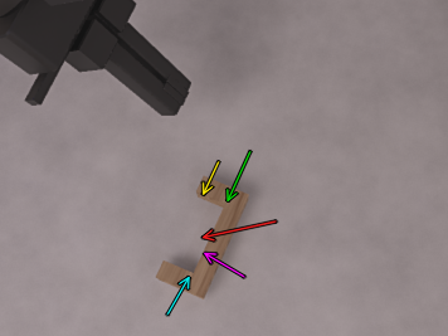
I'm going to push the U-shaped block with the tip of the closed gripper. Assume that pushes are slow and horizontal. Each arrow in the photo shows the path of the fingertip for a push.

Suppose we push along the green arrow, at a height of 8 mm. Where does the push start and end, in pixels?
From (250, 151) to (227, 200)

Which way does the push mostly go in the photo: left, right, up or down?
down

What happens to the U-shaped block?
It slides along with almost no turn.
